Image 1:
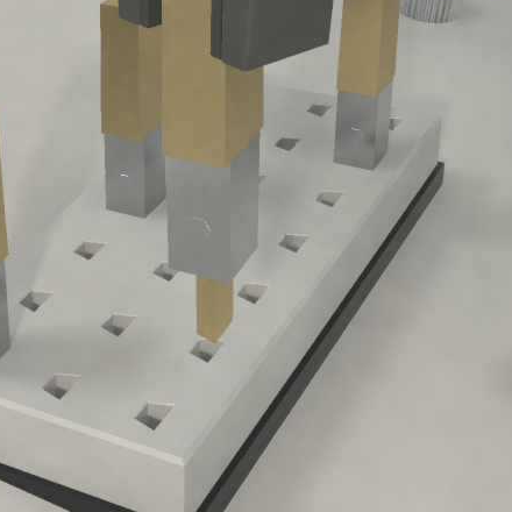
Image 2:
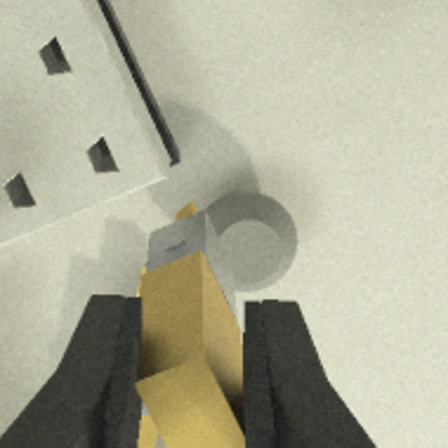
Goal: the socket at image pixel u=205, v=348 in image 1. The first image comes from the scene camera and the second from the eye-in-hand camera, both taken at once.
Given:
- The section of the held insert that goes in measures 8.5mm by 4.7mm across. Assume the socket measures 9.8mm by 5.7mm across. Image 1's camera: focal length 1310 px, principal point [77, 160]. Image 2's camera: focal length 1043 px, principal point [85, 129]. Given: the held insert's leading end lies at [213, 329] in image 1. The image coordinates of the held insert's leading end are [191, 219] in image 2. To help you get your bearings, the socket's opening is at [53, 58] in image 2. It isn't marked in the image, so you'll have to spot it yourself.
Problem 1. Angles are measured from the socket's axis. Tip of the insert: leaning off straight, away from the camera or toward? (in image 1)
Away

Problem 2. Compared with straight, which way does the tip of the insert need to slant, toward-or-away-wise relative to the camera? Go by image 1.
Toward the camera

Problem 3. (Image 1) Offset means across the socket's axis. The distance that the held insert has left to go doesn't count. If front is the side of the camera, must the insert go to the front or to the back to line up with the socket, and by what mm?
To the back, 46 mm.

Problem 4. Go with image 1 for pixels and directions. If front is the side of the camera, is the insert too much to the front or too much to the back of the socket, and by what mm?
Too much to the front, 46 mm.

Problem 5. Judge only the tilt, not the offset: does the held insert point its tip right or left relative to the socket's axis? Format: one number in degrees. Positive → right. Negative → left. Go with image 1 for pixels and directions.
+1
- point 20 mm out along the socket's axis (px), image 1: [206, 276]
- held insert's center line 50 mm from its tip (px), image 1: [213, 100]
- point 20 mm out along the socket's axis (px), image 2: [41, 74]
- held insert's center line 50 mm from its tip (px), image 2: [191, 323]
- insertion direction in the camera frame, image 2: [0.11, -0.25, 0.96]
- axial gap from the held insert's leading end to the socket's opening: 36 mm
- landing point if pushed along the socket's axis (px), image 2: [193, 172]
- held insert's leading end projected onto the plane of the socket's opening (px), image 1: [210, 475]

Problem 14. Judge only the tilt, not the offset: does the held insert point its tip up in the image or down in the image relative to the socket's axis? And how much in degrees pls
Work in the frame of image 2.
up, 2°

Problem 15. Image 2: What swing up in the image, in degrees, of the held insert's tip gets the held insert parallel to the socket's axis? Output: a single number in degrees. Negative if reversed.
-2

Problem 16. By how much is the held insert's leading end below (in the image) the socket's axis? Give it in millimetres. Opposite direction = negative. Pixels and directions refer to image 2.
+29

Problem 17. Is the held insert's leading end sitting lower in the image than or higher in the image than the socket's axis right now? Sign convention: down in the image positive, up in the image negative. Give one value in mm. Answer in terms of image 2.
+29

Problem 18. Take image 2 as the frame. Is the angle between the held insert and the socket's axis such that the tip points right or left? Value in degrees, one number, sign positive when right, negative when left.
-1
